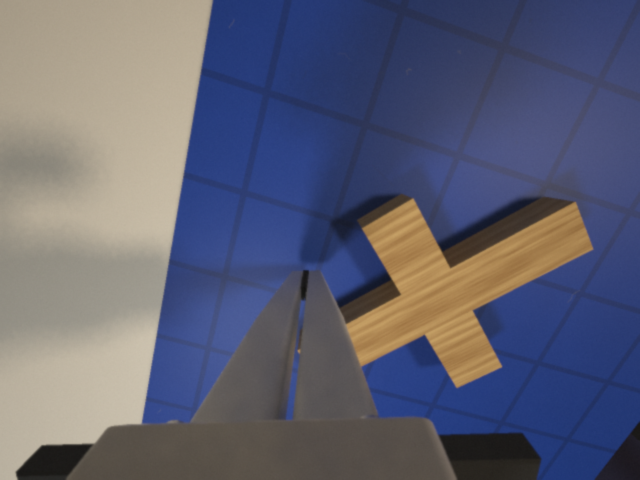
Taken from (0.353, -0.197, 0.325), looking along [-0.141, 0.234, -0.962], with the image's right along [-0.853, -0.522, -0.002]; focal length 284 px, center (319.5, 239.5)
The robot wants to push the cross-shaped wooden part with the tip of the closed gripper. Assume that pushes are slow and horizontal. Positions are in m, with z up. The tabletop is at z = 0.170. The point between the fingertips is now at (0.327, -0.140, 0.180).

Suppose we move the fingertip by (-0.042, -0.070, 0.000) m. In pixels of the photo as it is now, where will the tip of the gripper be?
(447, 207)

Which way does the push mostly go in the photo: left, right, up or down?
right

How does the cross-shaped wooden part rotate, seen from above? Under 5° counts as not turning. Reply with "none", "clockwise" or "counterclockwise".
clockwise

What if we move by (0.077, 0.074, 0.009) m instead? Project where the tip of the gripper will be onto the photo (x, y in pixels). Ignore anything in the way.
(114, 322)

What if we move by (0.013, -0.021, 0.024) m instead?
(301, 246)

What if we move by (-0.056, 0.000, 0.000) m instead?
(389, 323)

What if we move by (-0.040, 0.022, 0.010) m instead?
(347, 349)
